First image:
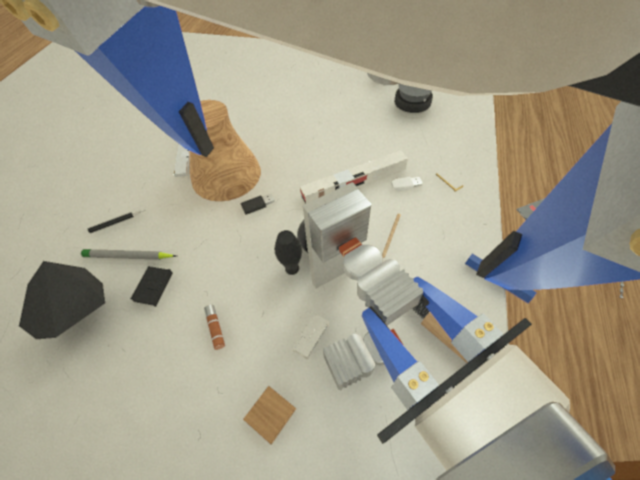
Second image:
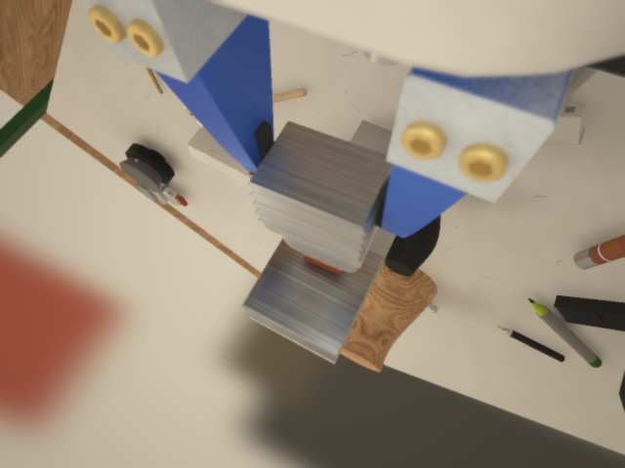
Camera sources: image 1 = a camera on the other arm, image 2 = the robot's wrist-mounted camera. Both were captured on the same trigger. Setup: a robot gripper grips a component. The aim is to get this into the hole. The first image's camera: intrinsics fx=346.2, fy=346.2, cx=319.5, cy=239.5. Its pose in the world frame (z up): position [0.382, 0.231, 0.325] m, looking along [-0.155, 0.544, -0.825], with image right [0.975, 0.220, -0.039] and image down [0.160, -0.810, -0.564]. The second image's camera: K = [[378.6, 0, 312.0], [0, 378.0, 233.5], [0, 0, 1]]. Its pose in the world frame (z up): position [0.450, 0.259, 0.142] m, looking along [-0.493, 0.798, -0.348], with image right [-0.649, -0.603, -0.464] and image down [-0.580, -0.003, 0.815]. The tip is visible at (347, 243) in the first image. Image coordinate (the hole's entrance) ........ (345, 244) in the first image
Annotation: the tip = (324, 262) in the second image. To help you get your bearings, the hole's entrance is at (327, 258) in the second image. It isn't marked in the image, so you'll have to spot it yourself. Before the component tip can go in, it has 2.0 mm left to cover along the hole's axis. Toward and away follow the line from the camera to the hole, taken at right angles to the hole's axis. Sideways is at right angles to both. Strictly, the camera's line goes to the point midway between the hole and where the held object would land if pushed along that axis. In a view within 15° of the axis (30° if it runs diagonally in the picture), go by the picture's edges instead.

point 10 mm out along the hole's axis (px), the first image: (352, 252)
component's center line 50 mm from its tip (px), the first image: (387, 291)
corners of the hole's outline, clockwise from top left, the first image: (336, 246), (355, 237), (354, 241), (336, 251)
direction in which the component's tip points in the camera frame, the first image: [-0.54, -0.69, 0.48]
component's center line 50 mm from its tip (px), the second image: (323, 203)
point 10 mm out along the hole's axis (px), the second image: (328, 249)
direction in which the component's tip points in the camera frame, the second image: [0.04, 0.42, 0.91]
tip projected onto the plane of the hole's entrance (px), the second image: (324, 263)
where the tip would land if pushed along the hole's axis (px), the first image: (345, 242)
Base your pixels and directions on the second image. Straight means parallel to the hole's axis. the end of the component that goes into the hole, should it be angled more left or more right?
left
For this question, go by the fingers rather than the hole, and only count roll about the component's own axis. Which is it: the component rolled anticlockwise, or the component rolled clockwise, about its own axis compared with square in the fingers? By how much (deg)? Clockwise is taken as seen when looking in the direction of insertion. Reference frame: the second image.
anticlockwise, 2.2 deg
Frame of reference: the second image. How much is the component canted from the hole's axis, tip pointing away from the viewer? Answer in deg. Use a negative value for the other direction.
-1.6
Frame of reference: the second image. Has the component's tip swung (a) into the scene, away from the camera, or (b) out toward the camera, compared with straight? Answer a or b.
b
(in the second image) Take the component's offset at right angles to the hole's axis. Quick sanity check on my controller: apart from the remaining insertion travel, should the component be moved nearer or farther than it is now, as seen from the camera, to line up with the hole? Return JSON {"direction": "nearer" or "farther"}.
{"direction": "farther"}
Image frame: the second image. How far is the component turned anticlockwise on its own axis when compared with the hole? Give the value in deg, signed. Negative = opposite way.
+2.2
